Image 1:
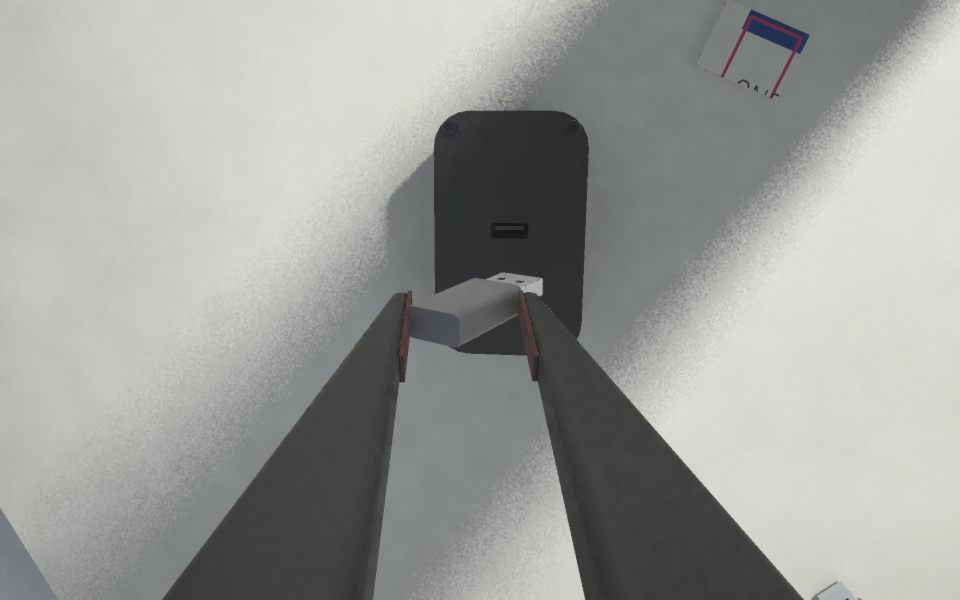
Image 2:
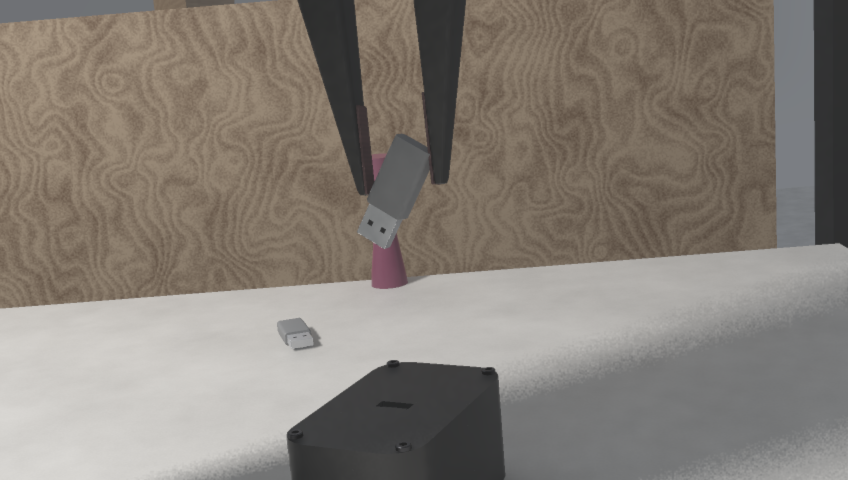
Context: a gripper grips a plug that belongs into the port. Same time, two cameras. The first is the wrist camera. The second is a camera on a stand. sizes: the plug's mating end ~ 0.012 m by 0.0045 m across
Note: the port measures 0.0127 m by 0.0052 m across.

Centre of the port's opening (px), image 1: [509, 230]
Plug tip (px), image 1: [522, 283]
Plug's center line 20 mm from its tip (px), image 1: [478, 304]
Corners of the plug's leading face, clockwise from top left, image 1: [502, 271], [542, 277], [542, 295], [502, 288]
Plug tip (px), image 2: [373, 239]
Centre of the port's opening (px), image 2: [394, 405]
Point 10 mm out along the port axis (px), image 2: [392, 378]
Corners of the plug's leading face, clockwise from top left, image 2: [356, 232], [362, 230], [390, 247], [384, 249]
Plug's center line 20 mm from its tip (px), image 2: [395, 189]
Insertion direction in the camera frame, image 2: [0.08, 0.97, 0.21]
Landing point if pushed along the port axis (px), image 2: [387, 396]
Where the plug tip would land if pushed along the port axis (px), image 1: [527, 251]
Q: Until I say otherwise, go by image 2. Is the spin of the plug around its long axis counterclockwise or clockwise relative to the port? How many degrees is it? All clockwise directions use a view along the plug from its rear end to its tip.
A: 0°
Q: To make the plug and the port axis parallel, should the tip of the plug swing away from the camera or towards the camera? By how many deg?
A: 10° towards
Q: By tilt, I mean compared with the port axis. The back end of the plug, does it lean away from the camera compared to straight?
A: No
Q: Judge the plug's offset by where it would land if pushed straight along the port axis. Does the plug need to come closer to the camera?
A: Yes.
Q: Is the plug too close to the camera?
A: No.
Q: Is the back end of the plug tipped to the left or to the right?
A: right
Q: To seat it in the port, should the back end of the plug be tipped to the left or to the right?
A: left
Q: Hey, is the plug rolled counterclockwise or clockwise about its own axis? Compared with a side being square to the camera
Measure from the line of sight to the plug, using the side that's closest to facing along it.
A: Clockwise
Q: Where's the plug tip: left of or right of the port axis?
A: Left
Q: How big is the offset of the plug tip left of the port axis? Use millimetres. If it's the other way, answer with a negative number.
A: 2
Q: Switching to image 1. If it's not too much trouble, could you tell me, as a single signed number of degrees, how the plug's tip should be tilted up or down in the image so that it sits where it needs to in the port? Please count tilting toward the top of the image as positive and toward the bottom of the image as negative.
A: -5°
